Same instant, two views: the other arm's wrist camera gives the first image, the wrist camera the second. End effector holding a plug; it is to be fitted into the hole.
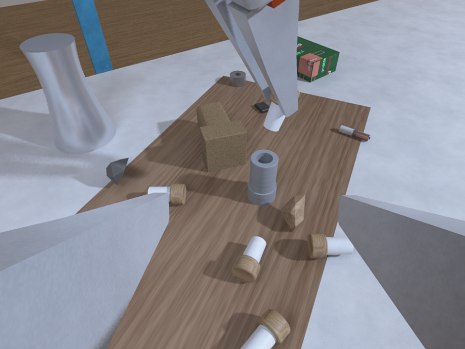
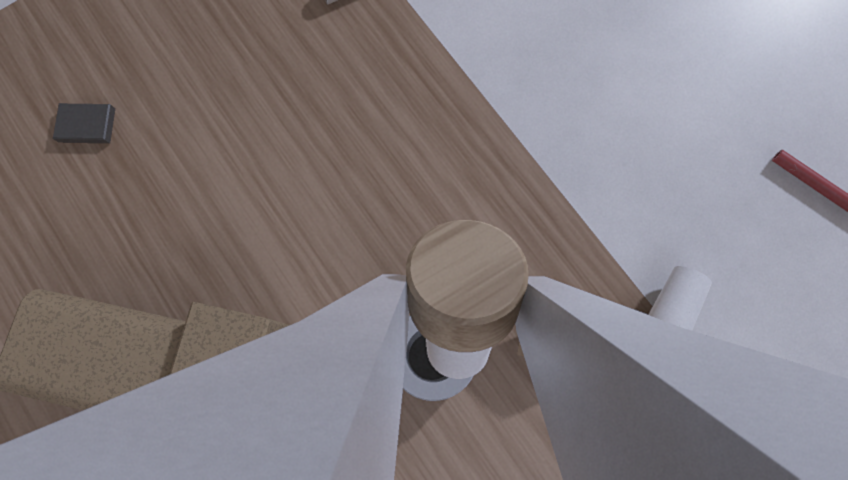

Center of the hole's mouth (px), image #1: (264, 158)
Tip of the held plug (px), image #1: (270, 127)
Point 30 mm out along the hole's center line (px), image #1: (266, 136)
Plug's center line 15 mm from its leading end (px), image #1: (276, 113)
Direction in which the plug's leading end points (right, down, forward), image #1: [-0.31, 0.80, 0.52]
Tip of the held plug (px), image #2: (458, 349)
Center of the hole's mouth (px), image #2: (433, 354)
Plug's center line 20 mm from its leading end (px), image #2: (461, 315)
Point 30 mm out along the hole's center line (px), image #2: (434, 351)
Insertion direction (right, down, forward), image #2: [0.00, 0.22, 0.98]
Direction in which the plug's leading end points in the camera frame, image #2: [0.00, 0.55, 0.83]
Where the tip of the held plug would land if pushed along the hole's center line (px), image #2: (450, 353)
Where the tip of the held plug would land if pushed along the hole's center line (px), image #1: (267, 161)

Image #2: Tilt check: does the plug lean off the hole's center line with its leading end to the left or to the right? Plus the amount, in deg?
0°

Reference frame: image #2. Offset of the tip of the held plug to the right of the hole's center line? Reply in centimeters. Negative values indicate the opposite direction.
0.59

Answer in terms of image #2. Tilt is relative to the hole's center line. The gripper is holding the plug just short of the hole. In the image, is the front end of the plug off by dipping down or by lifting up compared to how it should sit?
down

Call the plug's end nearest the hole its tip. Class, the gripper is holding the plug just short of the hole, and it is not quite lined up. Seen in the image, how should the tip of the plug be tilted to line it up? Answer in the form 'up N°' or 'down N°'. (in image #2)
up 21°
